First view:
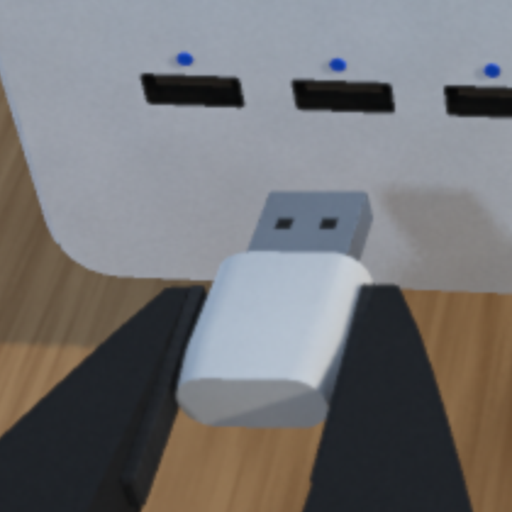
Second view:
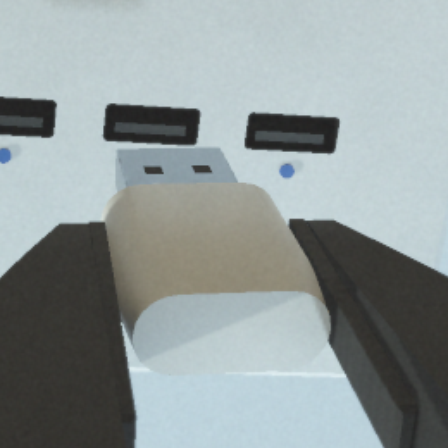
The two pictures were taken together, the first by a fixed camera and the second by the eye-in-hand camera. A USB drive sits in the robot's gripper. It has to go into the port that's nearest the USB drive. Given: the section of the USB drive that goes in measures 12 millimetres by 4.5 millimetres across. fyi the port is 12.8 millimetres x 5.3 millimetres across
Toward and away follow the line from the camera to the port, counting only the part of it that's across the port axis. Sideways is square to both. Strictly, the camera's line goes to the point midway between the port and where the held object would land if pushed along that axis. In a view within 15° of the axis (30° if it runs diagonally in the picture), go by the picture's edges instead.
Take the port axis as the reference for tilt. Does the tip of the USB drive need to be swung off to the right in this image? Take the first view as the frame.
No.
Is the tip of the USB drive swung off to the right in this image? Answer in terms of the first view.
Yes.
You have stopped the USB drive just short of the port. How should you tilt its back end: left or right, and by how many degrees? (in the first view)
Right, 2°
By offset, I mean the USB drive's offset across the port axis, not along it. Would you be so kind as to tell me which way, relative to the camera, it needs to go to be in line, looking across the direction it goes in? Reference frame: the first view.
Toward the camera
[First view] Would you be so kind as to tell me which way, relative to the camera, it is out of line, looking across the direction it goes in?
Away from the camera
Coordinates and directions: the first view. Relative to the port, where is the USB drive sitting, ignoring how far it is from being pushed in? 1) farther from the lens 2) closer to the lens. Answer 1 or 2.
1
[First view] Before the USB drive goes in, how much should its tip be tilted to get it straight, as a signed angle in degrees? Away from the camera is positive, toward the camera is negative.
-2°
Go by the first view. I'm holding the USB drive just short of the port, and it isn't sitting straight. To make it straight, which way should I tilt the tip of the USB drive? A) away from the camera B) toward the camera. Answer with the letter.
B
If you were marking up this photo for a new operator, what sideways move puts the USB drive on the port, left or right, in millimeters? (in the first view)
Left, 1 mm
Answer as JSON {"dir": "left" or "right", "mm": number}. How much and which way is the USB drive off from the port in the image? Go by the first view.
{"dir": "right", "mm": 1}
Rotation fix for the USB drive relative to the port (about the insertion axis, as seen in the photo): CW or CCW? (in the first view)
CW
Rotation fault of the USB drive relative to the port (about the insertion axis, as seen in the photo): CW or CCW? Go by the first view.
CCW
